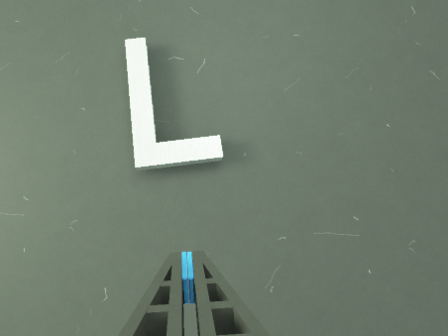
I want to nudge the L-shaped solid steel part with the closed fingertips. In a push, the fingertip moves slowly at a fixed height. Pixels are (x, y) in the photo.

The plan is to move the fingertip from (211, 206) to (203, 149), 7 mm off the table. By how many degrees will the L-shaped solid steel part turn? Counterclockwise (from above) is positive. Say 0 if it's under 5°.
7
